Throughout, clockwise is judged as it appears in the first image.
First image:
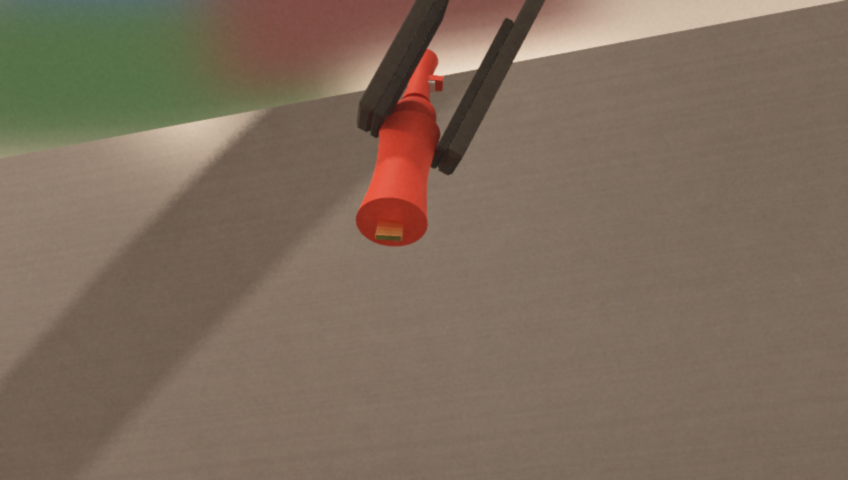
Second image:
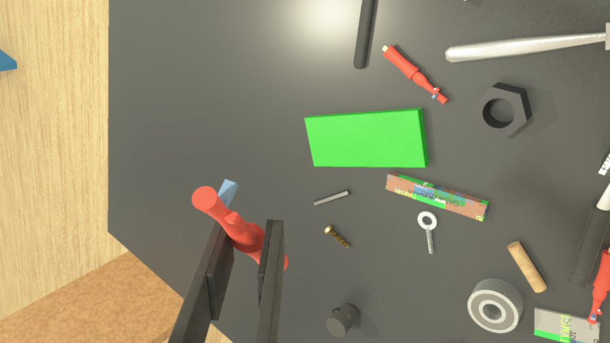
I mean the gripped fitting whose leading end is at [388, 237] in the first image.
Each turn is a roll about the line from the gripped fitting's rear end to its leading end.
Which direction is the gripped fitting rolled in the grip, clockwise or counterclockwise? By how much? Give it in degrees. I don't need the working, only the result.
23 deg counterclockwise
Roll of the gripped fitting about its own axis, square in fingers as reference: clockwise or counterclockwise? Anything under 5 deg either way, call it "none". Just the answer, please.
Counterclockwise
